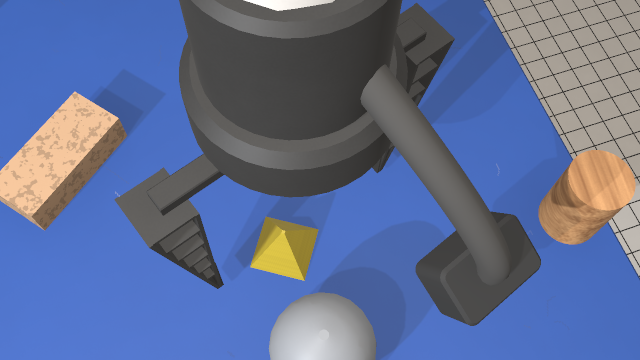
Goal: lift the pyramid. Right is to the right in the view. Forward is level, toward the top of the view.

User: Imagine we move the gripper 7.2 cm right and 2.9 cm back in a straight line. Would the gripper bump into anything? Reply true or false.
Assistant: true
